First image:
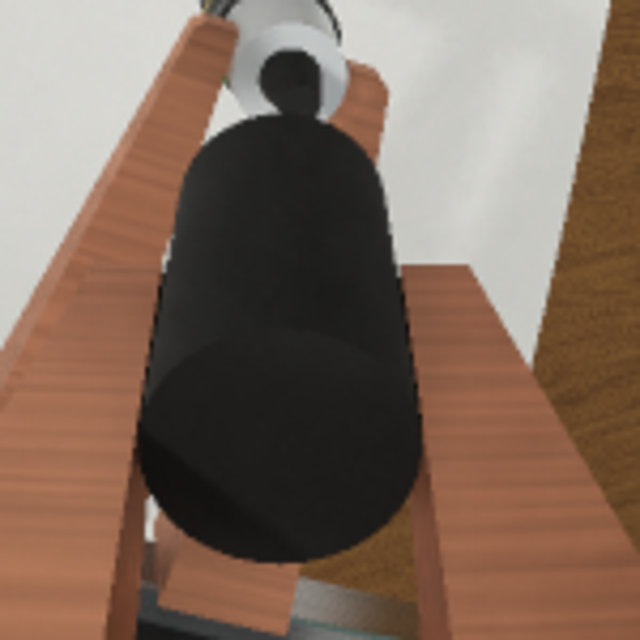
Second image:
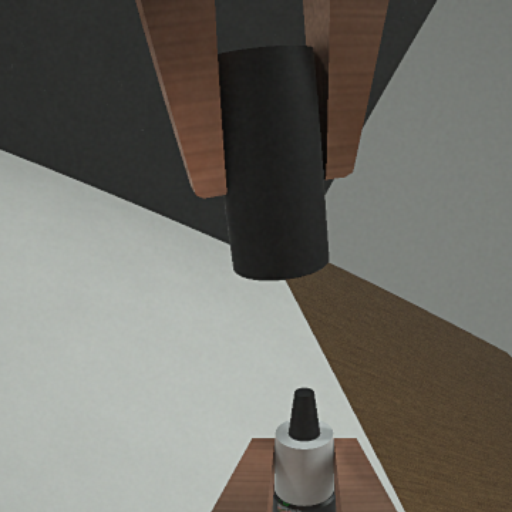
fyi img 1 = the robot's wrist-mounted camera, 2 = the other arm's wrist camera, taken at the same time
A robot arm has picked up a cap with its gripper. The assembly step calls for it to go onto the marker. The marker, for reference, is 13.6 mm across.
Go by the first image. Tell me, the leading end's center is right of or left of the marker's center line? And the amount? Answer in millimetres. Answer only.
Left, 4.7 mm

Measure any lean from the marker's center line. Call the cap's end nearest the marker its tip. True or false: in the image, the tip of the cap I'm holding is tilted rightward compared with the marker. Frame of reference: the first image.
True

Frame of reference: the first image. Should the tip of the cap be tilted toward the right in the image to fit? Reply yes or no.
no

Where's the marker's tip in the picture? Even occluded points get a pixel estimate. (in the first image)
(300, 105)

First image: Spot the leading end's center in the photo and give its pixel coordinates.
(282, 209)

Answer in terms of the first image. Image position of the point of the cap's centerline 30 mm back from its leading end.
(280, 393)

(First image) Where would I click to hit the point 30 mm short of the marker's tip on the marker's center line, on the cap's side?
(343, 210)

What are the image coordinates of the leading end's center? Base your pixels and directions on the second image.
(281, 264)

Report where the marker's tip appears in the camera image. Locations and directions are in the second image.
(304, 392)

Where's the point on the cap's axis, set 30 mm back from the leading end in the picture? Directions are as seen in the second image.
(264, 93)

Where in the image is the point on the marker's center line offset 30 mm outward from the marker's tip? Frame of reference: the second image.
(304, 245)

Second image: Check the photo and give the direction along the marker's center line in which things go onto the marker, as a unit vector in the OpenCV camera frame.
[0.00, 0.92, 0.39]

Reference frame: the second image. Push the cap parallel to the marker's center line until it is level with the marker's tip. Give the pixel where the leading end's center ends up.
(283, 397)

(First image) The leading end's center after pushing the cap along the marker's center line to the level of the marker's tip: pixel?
(254, 114)
